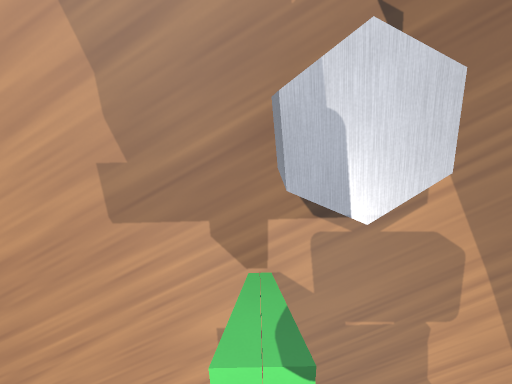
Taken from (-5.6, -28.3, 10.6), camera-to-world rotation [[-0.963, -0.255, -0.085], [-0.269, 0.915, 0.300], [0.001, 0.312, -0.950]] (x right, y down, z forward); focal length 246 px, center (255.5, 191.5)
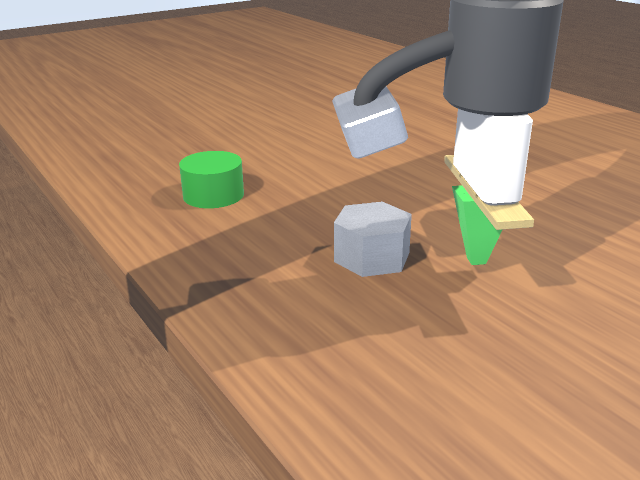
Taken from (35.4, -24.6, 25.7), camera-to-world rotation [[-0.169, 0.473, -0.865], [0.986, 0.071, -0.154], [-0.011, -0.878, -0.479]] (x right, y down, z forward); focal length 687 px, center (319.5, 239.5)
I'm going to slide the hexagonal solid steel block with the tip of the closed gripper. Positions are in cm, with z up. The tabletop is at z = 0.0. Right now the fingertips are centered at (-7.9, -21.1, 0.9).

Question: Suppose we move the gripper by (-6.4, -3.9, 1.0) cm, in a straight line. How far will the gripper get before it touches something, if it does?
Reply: All the way

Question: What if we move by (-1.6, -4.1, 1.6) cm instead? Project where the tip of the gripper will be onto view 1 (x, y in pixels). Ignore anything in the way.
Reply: (333, 228)
